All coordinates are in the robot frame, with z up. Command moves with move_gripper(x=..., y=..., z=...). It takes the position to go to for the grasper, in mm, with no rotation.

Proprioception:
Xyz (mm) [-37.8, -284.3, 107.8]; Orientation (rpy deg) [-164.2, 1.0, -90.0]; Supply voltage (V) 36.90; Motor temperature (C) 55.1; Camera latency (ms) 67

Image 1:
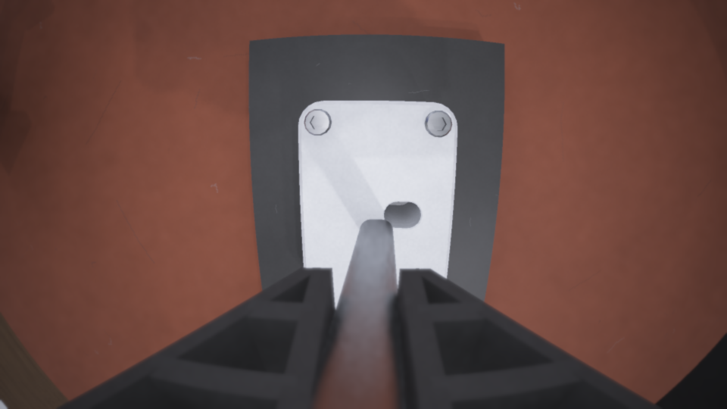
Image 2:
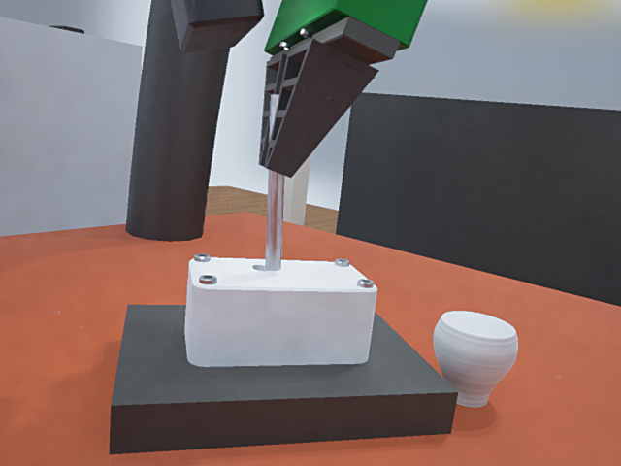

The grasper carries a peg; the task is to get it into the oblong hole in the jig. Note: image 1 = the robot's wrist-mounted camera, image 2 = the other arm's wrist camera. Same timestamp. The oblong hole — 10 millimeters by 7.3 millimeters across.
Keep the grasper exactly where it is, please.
move_gripper(x=-37.8, y=-284.3, z=107.8)
